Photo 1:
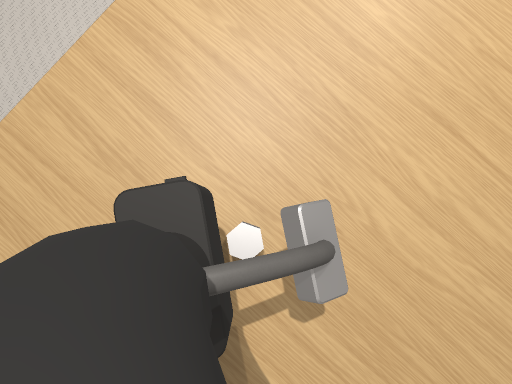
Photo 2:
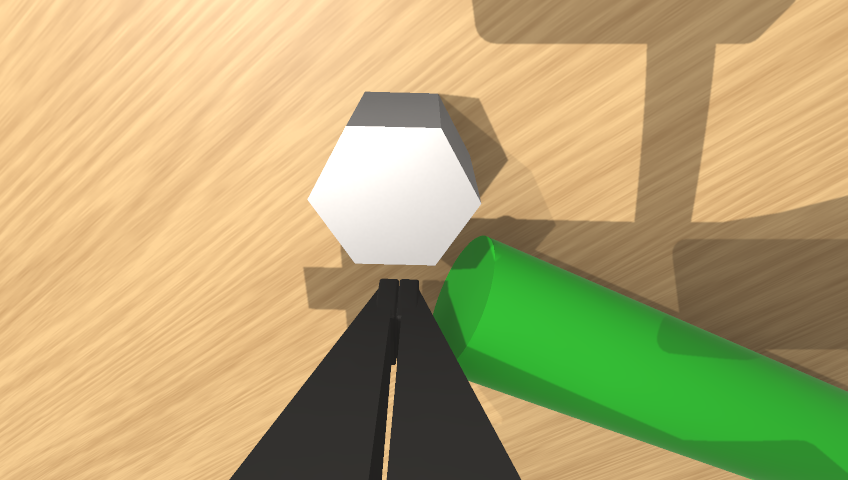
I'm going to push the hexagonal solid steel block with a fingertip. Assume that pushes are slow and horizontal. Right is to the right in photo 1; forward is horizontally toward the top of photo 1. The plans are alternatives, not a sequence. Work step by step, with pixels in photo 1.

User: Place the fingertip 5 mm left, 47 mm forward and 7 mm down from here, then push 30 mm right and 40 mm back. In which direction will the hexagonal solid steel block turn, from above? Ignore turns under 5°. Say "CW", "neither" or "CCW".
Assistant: Center of mass: (245, 240)
Path: (201, 200) to (230, 239)
Looking along the push, its line passes 12 mm right of the center of mass.
Pushing on the right turns it counterclockwise.
Answer: CCW

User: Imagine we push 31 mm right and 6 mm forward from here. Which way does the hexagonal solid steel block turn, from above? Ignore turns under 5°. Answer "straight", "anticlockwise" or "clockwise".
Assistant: Center of mass: (245, 240)
Path: (205, 247) to (236, 242)
The line of the push goes through the center of mass.
That leaves almost no lever to turn it.
Answer: straight

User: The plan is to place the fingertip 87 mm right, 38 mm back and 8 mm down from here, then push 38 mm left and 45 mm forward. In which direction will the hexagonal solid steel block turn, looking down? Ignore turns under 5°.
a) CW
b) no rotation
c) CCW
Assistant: Center of mass: (245, 240)
Path: (293, 284) to (255, 239)
Looking along the push, its line passes 7 mm right of the center of mass.
Pushing on the right turns it counterclockwise.
Answer: c
